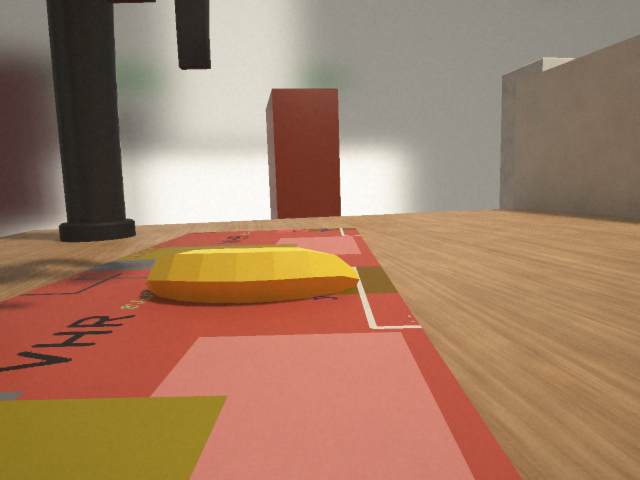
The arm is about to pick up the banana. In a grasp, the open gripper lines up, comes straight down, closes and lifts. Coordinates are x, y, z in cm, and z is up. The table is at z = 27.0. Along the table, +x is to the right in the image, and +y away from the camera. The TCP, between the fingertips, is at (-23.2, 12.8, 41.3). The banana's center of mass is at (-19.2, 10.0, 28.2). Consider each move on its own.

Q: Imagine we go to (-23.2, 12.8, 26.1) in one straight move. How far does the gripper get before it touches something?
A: About 14.4 cm

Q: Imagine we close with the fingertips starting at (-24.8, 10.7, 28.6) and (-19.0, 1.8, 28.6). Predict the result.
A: A finger hits the banana on the way in.

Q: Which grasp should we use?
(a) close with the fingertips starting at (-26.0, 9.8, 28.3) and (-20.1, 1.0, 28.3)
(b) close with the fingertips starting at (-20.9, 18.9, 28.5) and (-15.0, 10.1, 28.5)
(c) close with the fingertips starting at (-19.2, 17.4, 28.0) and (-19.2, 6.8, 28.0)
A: (c)
